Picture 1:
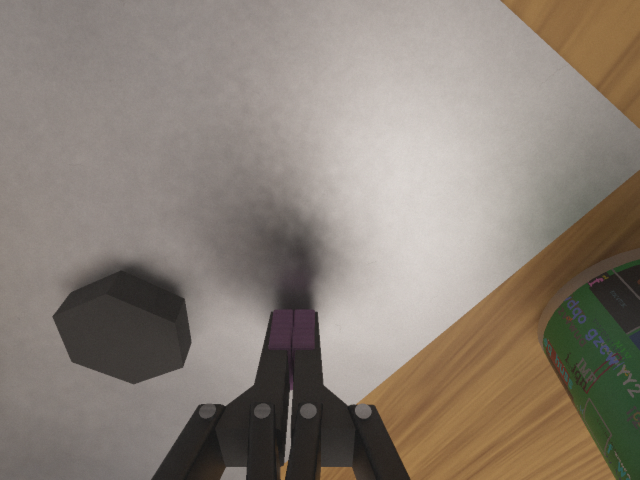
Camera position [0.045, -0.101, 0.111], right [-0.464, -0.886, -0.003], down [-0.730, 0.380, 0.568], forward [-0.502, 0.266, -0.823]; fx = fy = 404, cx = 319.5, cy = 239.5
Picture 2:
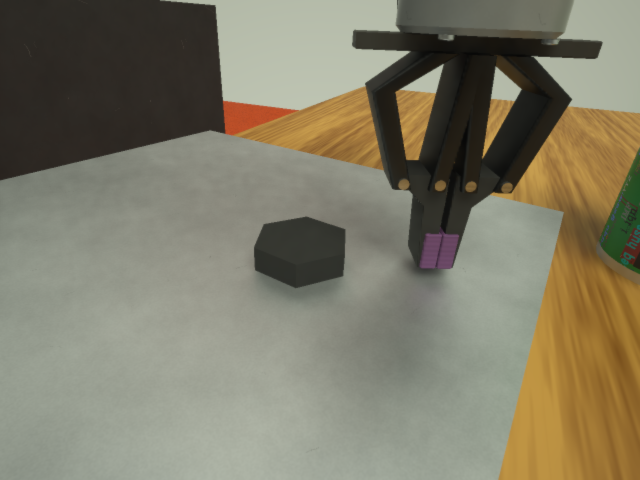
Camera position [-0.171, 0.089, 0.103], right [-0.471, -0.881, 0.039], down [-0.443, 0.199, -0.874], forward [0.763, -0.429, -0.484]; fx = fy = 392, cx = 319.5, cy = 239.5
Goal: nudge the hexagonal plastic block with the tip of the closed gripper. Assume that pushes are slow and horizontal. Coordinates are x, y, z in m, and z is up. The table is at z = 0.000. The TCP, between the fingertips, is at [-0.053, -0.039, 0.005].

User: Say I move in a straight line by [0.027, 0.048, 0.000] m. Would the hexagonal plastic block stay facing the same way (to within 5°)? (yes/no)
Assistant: yes

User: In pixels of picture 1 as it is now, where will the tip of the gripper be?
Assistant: [149, 328]

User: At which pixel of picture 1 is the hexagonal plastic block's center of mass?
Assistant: [127, 330]

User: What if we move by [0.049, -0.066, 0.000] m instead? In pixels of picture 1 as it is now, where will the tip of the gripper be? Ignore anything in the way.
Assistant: [414, 143]

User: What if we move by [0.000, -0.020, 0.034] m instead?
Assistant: [348, 395]
